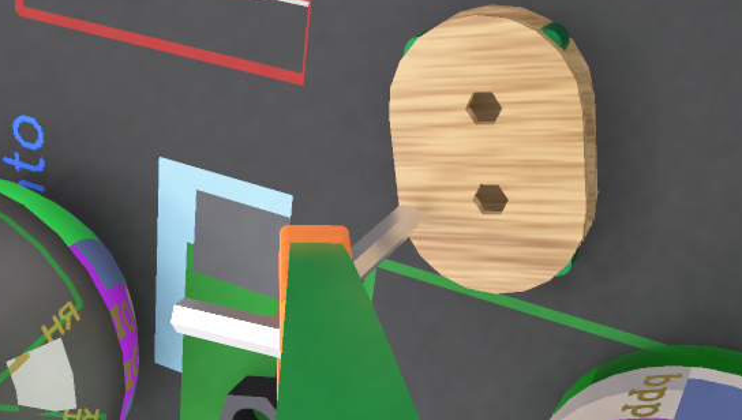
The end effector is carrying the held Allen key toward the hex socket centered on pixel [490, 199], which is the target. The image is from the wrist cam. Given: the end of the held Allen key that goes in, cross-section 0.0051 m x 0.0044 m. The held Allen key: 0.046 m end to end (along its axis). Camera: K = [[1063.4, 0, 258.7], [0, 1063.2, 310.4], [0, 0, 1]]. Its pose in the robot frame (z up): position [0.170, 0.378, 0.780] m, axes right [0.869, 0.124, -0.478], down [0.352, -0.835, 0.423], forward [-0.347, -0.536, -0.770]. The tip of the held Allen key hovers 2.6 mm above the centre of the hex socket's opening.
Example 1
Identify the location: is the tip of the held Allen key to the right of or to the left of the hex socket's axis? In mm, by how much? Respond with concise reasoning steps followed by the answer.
Tip at [408, 217], hex socket at [490, 199]
Gap along the axis ≈ 2.6 mm
Pushed straight in, it lands at [414, 211]
Its miss has a component of 75.0 px to the left
Scale that way ≈ 5.97 px/mm
Offset = 75.0 / 5.97 = 12.6 mm
Answer: Left, 12.6 mm
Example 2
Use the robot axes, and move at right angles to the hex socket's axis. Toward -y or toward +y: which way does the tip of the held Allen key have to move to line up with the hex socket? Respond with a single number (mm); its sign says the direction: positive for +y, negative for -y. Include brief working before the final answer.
Move to the right ≈ 12.6 mm, along [0.99, 0.14, 0.00]
Move toward the bottom of the picture ≈ -4.7 mm, along [0.14, -0.99, 0.00]
y: 12.6 × 0.14 + -4.7 × -0.99 = 6.4 mm
Answer: 6.4
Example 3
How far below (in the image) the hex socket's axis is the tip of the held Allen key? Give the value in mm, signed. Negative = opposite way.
4.7
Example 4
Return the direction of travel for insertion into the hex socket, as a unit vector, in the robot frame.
[0.00, 0.00, -1.00]
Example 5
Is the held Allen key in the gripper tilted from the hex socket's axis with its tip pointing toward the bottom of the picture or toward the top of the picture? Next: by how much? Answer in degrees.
Up, 1 deg
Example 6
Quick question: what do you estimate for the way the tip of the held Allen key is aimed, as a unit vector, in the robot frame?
[0.03, 0.02, -1.00]
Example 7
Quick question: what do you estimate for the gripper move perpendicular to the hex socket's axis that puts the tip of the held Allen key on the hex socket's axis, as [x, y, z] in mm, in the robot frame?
[11.8, 6.4, 0.0]
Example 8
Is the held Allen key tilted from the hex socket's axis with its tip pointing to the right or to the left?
Right
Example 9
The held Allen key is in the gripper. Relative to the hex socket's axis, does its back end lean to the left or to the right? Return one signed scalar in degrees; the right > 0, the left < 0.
-2
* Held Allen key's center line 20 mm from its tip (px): [354, 265]
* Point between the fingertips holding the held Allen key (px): [311, 292]
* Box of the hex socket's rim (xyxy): [473, 184, 507, 214]
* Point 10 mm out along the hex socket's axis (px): [469, 222]
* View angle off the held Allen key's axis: 33 deg
